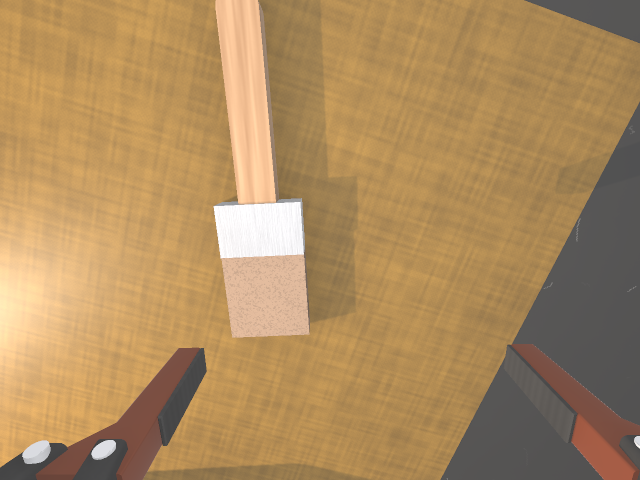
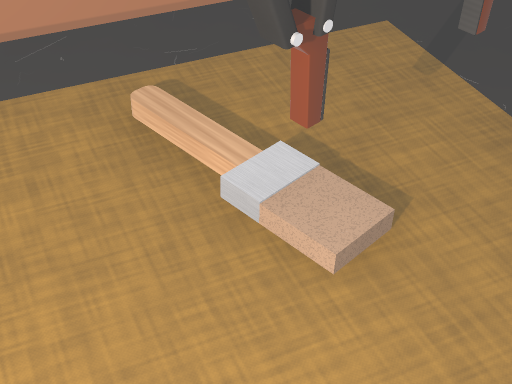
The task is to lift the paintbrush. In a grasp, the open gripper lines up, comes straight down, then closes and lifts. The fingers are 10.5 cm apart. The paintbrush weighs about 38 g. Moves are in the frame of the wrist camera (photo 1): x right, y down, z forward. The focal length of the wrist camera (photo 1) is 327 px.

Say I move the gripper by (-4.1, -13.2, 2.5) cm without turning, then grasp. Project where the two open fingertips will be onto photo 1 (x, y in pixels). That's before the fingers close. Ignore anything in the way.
(131, 32) and (376, 26)

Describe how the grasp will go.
It's held firmly, and lifts cleanly.
